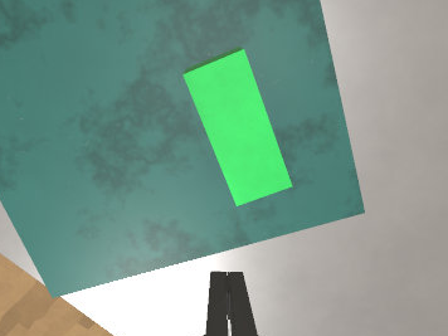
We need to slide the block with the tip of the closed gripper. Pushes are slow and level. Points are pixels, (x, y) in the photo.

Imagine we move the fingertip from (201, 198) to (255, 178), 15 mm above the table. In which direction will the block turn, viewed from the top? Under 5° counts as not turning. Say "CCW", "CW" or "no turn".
CCW

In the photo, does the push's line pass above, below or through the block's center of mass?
Below it

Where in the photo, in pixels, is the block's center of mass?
(237, 126)

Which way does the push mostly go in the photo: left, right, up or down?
right
